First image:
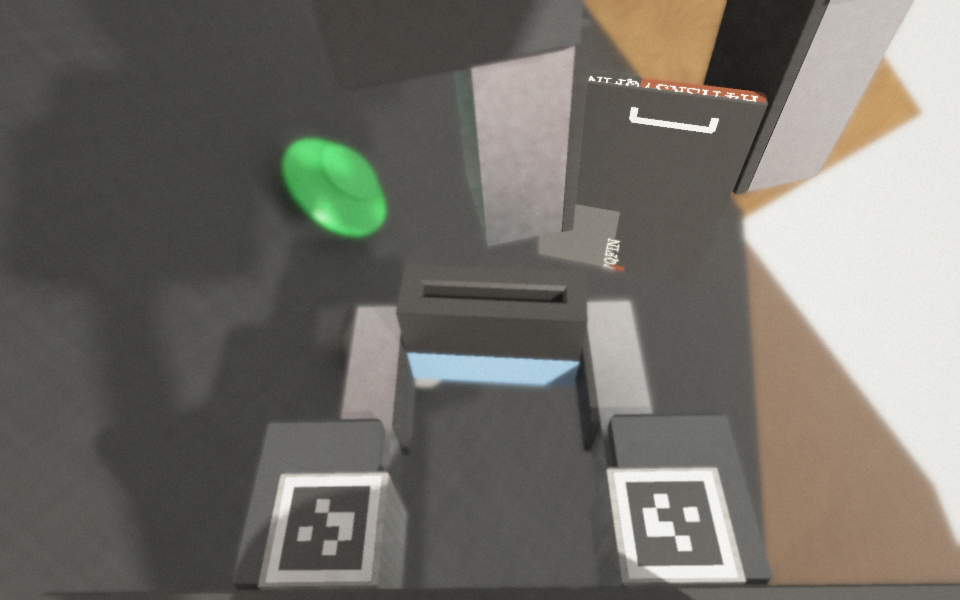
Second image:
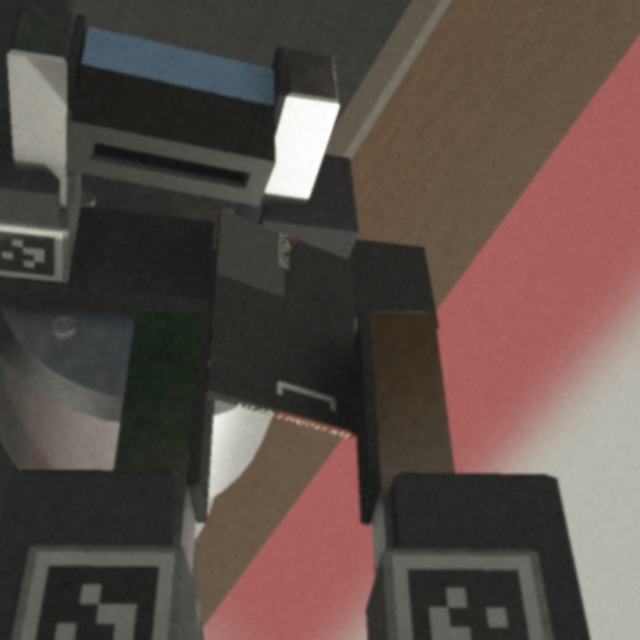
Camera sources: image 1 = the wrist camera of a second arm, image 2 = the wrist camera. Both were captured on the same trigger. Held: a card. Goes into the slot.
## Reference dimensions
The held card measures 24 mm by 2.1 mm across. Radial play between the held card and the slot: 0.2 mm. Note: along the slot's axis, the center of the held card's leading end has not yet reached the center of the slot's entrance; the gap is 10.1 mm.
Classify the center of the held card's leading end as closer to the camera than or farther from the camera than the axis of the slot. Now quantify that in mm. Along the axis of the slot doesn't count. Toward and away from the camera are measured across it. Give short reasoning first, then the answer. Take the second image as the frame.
The second image: leading end at (285,238), slot at (170,166)
The first image: leading end at (615,264), slot at (492,291)
Let g be the gap along the axis, d the offset away from the second image's camera, and s the offset to the right in the second image
s ≈ 18.6 mm
In the second image it looks 9.6 mm out along the axis: 0.7 g + 0.71 d - 0.07 s = 9.6
In the first image it looks 3.7 mm out along the axis: 0.59 g - 0.8 d + 0.11 s = 3.7
Solving: g = 10.1 mm, d = 5.4 mm
Answer: 5.4 mm farther
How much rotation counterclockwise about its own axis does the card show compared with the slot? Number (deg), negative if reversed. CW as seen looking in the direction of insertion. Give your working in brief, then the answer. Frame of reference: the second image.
Across its leading end, its midline runs from (218,212) to (347,263)
Matched to the slot, that would run from (212,223) to (355,253)
So it's rolled about 13° clockwise
Answer: -13
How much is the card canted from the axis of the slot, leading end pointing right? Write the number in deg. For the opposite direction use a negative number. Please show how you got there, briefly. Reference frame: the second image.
Leading end at (285,238)
30 mm back along its center line: (283,403)
If it were straight, that would be at (291,403)
The difference has a component of 8.0 px left
At about 7.21 px/mm, that's 8.0 / 7.21 = 1.1 mm
Its tail end leans asin(1.1 / 30) = 2° that way, so its leading end points right
Answer: +2
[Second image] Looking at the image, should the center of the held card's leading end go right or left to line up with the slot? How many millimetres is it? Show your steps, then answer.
Leading end at (285,238), slot at (170,166)
Gap along the axis ≈ 10.1 mm
Pushed straight in, it lands at (283,193)
Its miss has a component of 113.3 px right
Scale that way ≈ 6.1 px/mm
Offset = 113.3 / 6.1 = 18.6 mm
Answer: 18.6 mm left
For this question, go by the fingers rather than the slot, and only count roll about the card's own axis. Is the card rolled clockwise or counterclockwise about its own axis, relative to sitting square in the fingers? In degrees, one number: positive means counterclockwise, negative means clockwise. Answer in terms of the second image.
-30
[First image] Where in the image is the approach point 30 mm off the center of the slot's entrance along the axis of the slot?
(489,156)
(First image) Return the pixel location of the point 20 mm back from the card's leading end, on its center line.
(634,166)
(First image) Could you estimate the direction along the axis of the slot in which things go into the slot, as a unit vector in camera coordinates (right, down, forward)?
[0.03, 0.58, 0.81]
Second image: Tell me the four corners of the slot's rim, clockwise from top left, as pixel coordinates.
(94,145), (246,175), (242,185), (92,157)
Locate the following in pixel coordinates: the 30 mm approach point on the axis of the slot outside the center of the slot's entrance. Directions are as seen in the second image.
(158,318)
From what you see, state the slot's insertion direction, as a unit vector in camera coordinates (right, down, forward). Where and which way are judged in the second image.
[-0.03, -0.80, 0.60]
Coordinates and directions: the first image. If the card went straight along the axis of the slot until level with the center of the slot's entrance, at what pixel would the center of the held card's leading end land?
(605,302)
